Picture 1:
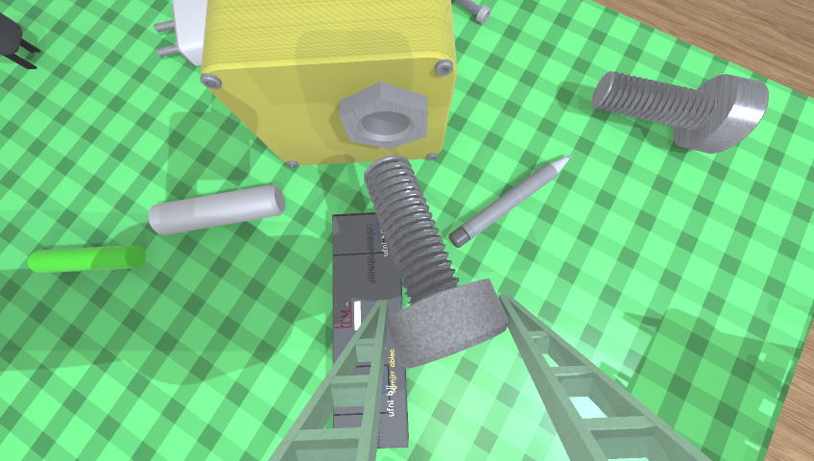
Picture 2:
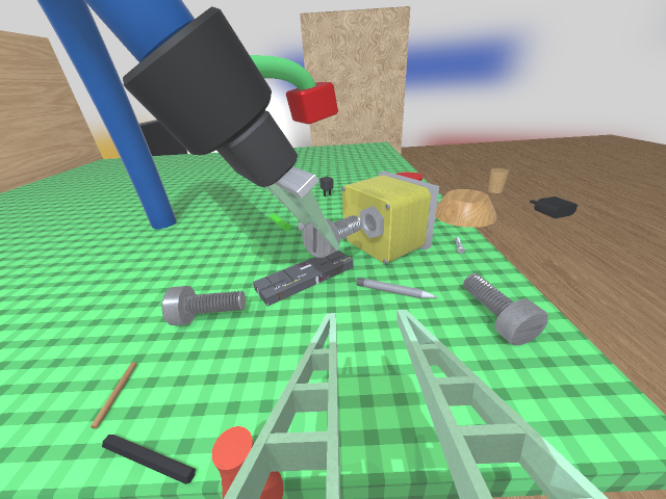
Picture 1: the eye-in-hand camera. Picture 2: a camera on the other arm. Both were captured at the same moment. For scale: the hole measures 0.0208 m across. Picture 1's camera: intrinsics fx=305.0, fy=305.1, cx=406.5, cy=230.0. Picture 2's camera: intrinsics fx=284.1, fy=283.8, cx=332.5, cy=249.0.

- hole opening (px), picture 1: [386, 127]
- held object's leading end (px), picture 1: [386, 169]
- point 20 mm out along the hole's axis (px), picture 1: [387, 171]
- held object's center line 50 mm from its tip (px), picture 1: [432, 288]
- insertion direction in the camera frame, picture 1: [-0.05, -0.98, 0.19]
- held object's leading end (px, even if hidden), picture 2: [354, 223]
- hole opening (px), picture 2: [369, 223]
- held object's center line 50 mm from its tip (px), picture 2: [328, 234]
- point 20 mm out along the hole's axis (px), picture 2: [356, 228]
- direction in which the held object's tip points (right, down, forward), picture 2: [0.61, -0.30, 0.73]
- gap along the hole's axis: 22 mm
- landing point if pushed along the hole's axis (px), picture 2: [369, 218]
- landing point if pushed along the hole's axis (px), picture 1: [384, 119]
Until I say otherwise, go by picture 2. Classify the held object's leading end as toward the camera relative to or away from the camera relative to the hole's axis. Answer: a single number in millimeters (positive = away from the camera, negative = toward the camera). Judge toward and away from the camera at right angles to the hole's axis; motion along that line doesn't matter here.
-4
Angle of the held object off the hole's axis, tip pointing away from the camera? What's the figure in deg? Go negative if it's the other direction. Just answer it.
19
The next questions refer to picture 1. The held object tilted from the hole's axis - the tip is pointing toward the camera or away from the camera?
away
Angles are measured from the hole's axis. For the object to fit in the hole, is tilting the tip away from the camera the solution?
No
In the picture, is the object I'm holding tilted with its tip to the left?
Yes
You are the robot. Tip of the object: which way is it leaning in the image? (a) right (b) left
b
